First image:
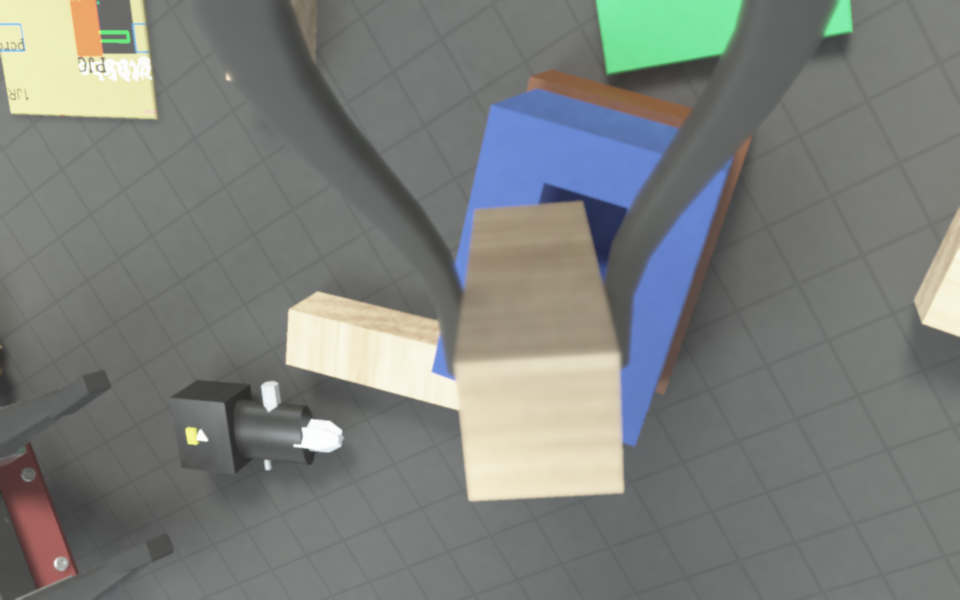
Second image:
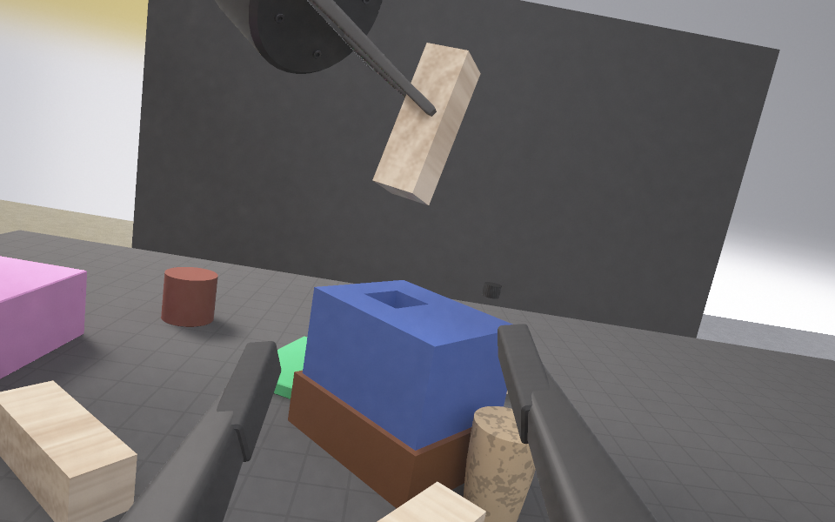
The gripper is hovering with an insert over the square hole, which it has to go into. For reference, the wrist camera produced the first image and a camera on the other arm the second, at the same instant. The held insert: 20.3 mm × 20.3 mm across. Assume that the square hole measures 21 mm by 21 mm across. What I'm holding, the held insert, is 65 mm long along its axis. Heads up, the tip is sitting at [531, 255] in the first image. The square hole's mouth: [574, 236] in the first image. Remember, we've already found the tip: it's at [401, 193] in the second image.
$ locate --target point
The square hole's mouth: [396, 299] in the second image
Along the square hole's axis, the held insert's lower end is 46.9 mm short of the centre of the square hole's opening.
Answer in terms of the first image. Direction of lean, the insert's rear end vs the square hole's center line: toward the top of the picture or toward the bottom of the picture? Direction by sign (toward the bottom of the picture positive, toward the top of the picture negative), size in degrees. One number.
4
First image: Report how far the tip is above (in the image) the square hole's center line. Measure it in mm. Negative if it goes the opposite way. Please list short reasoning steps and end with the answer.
Tip at [531, 255], square hole at [574, 236]
Gap along the axis ≈ 46.9 mm
Pushed straight in, it lands at [584, 204]
Its miss has a component of 32.1 px toward the top of the picture
Scale that way ≈ 4.07 px/mm
Offset = 32.1 / 4.07 = 7.9 mm
Answer: 7.9
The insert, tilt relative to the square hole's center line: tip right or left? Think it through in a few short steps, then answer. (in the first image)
Tip at [531, 255]
50 mm back along its center line: [538, 375]
If it were straight, that would be at [439, 346]
The difference has a component of 95.3 px right
At about 6.72 px/mm, that's 95.3 / 6.72 = 14.2 mm
Its rear end leans asin(14.2 / 50) = 16° that way, so its tip points left
Answer: left
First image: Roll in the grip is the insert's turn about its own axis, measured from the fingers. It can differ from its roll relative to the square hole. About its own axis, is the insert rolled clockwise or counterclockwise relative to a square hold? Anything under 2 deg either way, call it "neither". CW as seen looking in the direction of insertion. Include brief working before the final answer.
Across its tip, its midline runs from [479, 259] to [584, 252]
Square in the fingers, that would run from [479, 258] to [584, 252]
So it's rolled about 1° counterclockwise
Answer: neither
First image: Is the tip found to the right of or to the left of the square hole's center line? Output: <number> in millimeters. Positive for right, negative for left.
2.1
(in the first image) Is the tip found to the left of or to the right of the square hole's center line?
right
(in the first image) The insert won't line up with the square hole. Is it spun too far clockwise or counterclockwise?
It's spun 17° too far counterclockwise.
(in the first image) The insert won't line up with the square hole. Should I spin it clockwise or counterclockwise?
Spin it 17° clockwise.
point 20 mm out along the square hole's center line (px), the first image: [554, 257]
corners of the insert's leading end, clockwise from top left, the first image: [474, 209], [582, 201], [586, 300], [483, 307]
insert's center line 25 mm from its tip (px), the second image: [421, 141]
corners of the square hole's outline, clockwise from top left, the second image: [363, 293], [396, 290], [428, 304], [395, 308]
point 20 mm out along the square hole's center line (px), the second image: [403, 256]
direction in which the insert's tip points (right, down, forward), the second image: [-0.36, 0.93, -0.02]
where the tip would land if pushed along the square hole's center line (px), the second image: [384, 293]
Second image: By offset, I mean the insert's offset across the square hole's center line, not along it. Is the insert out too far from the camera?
Yes
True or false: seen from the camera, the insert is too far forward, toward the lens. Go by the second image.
False
